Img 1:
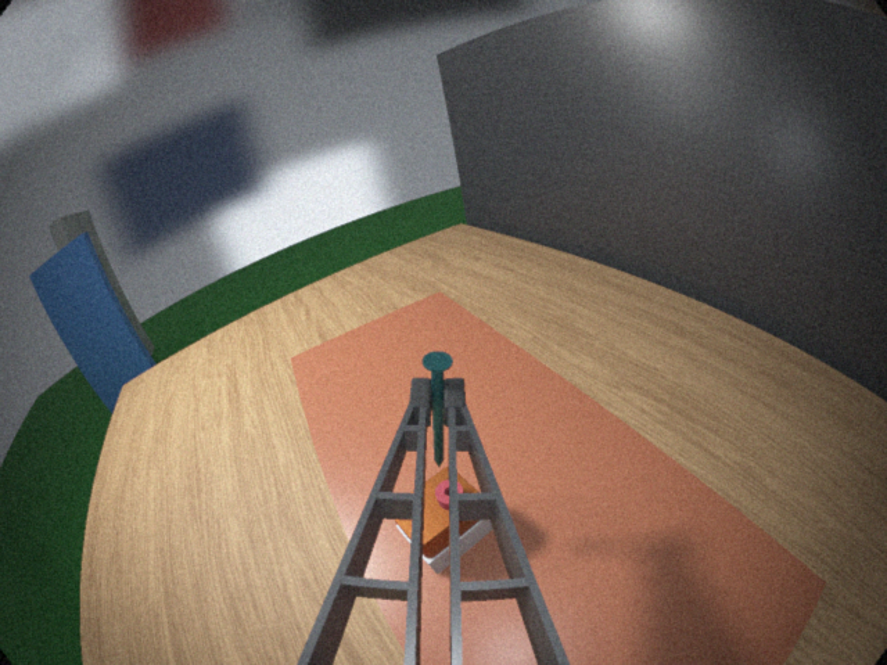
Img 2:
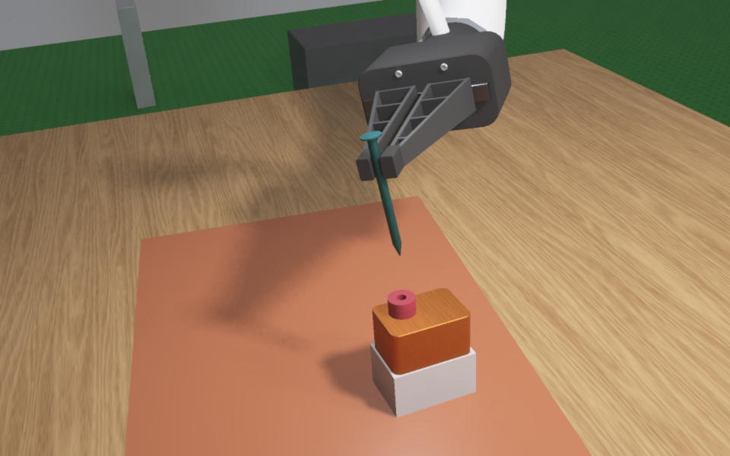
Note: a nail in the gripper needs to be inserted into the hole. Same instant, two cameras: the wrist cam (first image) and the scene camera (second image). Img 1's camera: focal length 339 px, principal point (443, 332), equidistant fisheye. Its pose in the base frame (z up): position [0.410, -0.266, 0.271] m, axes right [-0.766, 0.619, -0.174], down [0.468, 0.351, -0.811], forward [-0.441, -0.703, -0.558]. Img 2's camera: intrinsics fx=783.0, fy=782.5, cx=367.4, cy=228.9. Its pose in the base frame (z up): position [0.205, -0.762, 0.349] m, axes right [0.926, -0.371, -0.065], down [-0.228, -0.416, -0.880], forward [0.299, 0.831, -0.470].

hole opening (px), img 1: (448, 491)
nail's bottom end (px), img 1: (439, 466)
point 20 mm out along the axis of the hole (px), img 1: (443, 476)
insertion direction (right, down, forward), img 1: [0.17, 0.81, 0.56]
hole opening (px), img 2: (401, 297)
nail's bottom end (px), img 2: (400, 255)
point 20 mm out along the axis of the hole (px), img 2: (400, 270)
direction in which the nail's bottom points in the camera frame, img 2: [0.23, 0.88, 0.41]
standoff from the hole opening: 0.031 m
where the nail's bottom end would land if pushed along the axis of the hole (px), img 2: (402, 297)
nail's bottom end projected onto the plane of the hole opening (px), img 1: (447, 491)

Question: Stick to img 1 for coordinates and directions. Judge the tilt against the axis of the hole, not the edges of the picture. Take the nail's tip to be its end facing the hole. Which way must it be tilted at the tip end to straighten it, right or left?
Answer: right

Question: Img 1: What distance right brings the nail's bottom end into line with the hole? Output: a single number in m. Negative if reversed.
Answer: 0.001

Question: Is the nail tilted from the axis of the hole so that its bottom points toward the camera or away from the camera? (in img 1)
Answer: away

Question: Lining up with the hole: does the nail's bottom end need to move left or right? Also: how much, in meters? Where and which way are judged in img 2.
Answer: 0.001 m left
